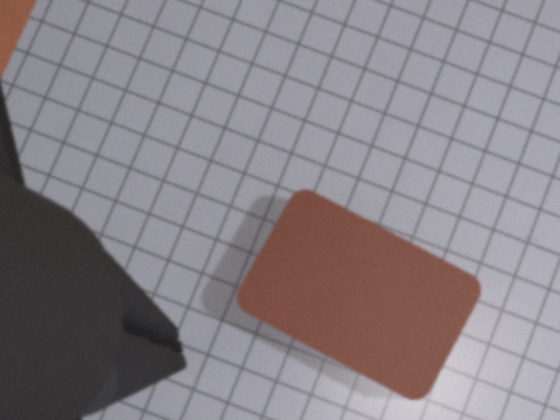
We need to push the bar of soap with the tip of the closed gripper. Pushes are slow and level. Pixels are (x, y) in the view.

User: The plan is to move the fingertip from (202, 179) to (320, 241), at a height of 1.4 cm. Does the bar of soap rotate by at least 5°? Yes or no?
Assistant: Yes
